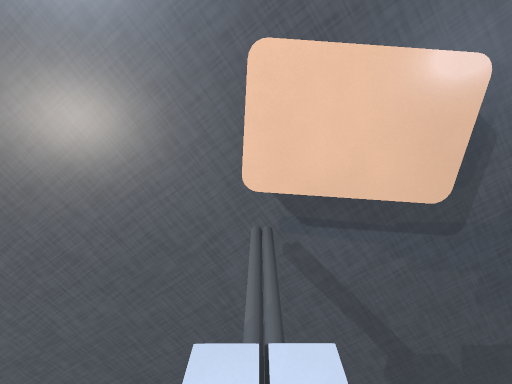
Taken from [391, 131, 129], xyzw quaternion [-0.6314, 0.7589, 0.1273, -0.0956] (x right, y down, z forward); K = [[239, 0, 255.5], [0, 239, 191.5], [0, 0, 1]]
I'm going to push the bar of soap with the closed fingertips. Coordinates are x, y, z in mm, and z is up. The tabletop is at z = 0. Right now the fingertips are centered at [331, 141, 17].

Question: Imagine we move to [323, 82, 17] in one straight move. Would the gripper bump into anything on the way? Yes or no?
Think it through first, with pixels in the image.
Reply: Path of the gripper's tip: [262, 234] to [377, 230]
Height above the table: 17 mm to 17 mm
Nothing is in the way.
Answer: No
